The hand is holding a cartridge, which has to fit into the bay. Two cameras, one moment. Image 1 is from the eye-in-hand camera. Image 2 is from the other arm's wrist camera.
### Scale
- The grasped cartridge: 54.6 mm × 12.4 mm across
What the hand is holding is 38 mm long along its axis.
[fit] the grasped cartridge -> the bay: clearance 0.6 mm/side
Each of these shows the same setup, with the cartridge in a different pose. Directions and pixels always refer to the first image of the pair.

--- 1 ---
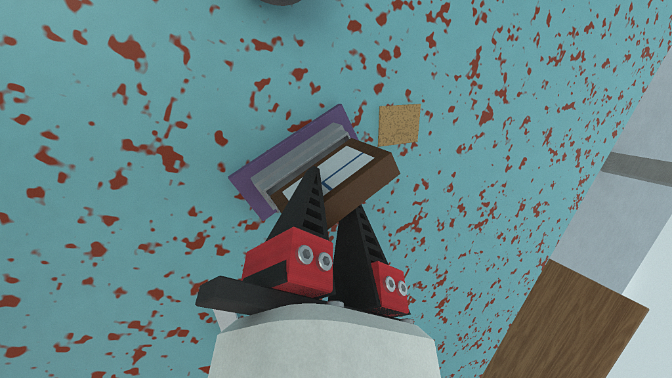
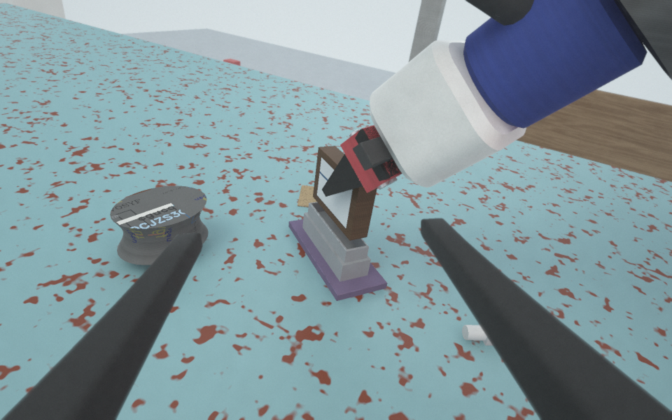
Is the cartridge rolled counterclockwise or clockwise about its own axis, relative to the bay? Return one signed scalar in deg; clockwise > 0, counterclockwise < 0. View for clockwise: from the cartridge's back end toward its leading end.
-1

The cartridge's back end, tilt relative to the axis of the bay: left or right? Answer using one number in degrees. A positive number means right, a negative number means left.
0

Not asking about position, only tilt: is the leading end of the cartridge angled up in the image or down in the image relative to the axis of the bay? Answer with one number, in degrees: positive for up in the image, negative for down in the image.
0

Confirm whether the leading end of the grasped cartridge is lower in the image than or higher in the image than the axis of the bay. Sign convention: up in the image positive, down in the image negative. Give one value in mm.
0.0

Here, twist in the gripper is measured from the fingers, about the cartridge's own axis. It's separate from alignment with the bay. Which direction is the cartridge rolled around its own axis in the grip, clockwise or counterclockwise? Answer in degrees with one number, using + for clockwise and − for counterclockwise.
25

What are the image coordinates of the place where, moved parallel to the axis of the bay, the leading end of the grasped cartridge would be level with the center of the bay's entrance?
[313, 171]

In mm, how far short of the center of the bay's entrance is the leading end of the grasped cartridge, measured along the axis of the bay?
5.8 mm

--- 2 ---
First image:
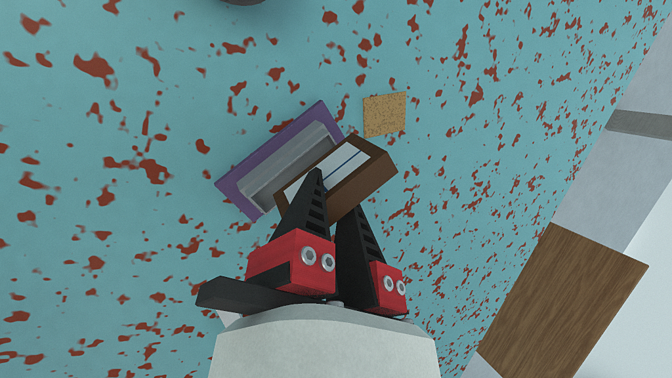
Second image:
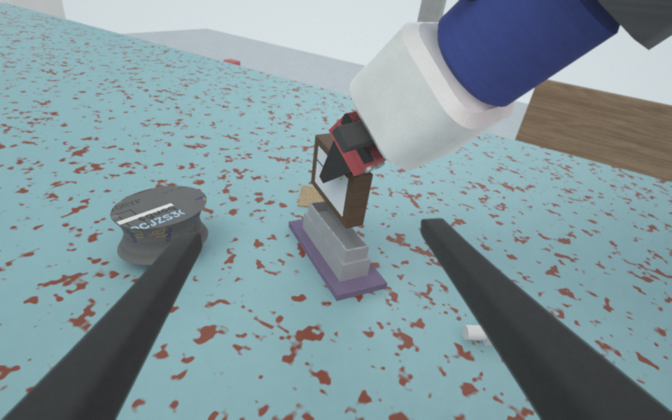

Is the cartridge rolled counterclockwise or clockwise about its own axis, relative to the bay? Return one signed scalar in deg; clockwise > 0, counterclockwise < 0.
-1

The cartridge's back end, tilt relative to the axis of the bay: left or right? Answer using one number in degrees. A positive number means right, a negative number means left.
-5

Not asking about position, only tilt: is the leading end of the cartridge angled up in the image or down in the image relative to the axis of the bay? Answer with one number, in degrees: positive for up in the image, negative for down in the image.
0

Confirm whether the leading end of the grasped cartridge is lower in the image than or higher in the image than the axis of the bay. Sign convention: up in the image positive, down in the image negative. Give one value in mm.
3.5

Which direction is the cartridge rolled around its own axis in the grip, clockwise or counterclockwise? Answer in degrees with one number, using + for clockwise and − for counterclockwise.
20

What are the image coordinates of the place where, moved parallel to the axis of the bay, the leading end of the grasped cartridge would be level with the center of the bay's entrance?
[312, 165]

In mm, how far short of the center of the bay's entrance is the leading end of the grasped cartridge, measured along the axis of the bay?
9.9 mm

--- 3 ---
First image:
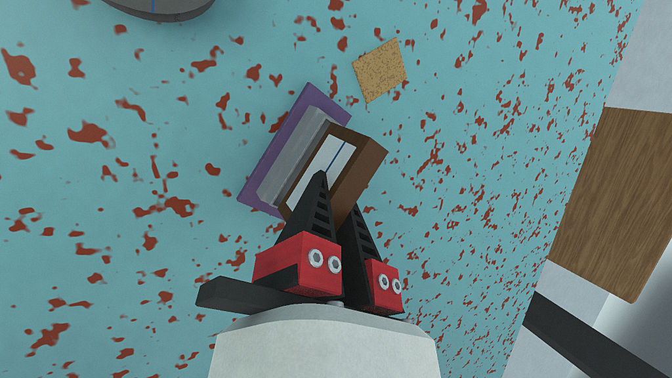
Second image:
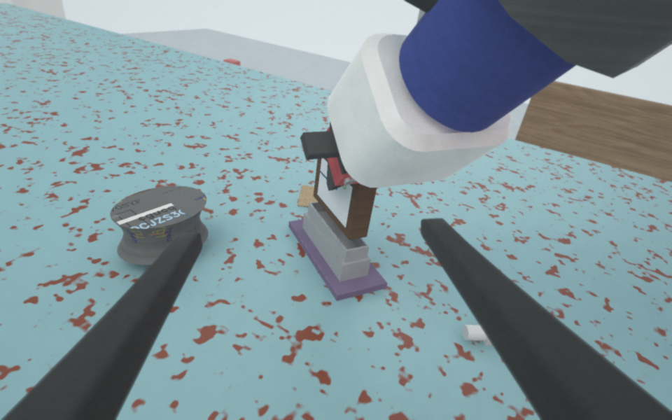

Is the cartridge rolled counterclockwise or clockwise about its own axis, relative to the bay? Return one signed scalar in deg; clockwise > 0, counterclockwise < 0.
0

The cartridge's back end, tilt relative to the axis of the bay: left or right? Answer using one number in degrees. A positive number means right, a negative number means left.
0

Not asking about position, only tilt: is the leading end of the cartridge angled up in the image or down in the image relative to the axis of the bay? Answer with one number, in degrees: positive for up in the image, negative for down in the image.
0

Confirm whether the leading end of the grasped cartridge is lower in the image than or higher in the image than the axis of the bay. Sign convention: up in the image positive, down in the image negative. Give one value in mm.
0.0

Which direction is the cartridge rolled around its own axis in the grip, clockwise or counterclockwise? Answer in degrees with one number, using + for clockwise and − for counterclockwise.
0

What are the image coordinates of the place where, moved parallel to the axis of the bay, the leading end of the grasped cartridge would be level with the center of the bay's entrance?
[308, 167]

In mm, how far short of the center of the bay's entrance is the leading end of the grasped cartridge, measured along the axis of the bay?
6.2 mm

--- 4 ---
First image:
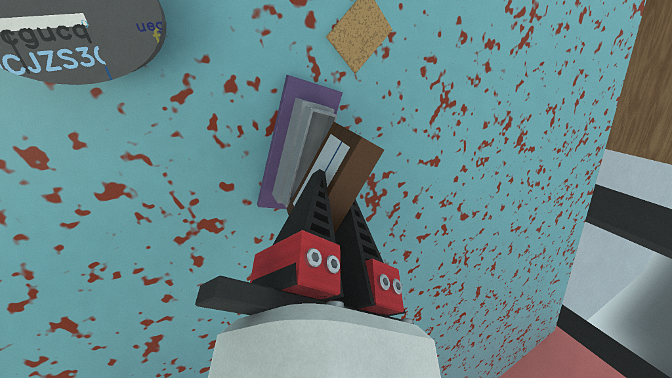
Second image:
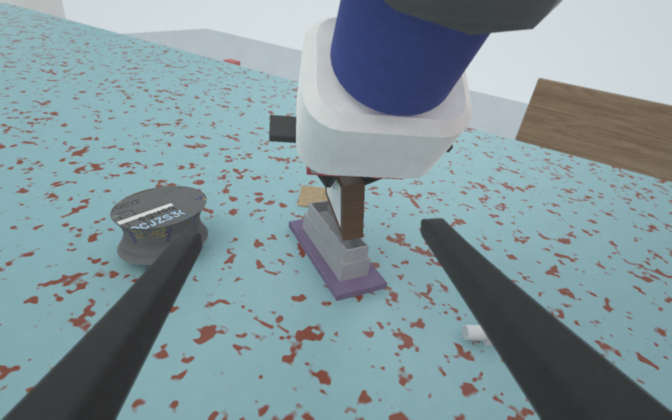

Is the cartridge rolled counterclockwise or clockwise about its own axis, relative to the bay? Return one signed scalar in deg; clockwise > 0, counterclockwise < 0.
14

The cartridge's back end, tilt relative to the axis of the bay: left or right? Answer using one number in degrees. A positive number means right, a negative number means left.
-8

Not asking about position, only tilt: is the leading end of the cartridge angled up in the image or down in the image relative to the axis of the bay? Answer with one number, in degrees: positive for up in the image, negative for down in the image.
-3

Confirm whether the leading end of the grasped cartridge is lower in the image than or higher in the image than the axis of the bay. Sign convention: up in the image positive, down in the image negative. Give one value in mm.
-2.3

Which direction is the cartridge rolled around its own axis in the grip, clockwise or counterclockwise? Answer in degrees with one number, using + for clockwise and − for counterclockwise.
-6

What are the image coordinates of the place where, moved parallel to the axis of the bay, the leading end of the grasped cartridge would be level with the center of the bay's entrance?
[313, 166]

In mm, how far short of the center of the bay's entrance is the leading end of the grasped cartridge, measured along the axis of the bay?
7.9 mm

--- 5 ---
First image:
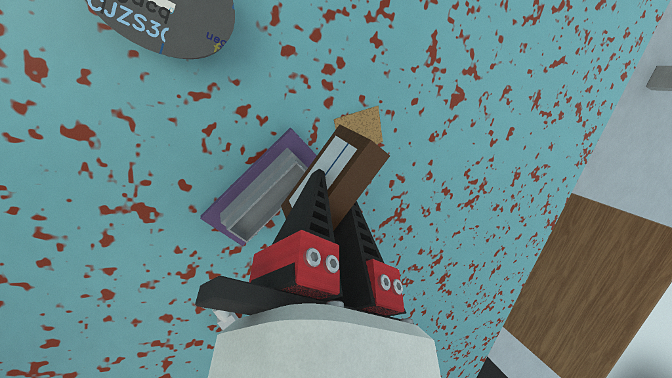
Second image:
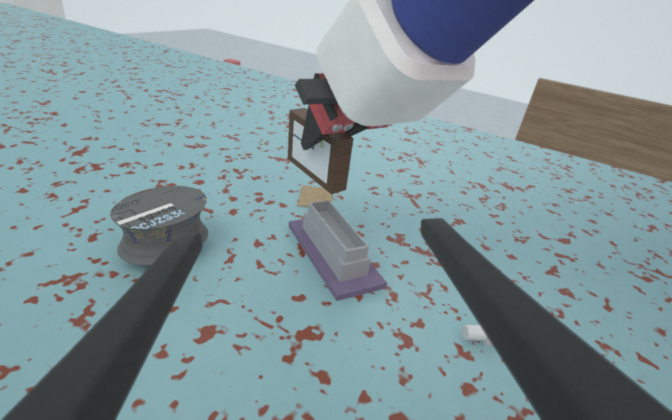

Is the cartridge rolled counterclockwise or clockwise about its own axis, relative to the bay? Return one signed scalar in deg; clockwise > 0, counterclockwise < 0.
-11

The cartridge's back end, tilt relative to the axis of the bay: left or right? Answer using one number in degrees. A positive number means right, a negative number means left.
-4

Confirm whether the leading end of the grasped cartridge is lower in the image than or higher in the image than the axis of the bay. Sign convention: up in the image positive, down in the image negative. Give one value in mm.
24.2

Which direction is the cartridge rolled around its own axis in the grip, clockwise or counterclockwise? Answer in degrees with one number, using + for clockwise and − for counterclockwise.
2

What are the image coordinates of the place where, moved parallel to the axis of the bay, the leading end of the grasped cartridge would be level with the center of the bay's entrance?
[307, 160]

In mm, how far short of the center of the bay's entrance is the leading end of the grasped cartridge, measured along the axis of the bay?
20.1 mm

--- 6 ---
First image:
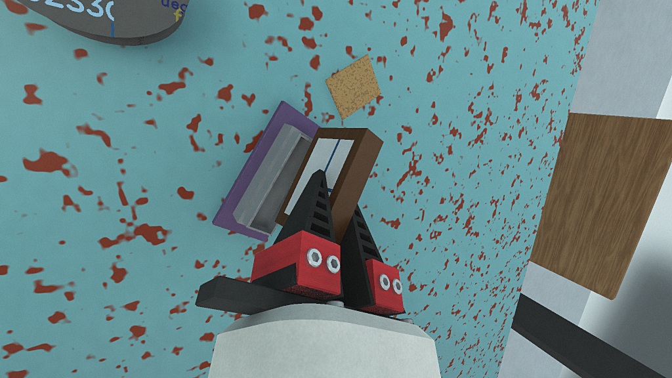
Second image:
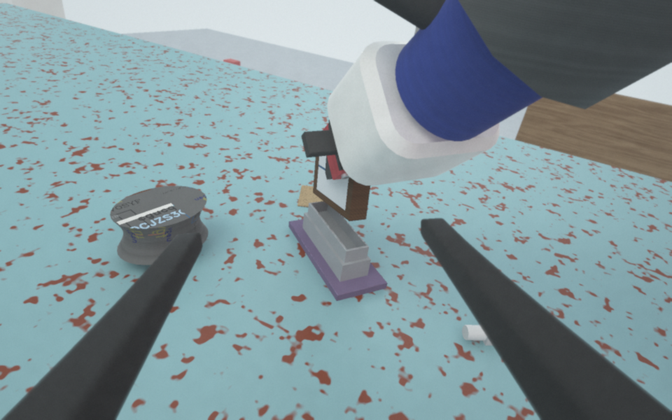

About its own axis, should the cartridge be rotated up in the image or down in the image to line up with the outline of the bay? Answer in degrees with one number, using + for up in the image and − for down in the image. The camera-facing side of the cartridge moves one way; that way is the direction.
0

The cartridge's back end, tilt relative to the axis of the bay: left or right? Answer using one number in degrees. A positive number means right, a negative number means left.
8

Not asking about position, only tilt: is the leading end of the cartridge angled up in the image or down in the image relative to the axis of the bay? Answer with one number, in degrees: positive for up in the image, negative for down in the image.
-6

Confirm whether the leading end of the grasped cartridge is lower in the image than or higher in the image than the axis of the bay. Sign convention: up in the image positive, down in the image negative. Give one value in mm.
5.5

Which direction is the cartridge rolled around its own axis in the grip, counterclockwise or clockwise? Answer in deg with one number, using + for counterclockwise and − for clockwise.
1

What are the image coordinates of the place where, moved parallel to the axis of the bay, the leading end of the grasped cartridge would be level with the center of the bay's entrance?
[299, 174]

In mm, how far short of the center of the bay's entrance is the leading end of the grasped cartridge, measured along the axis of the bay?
7.6 mm
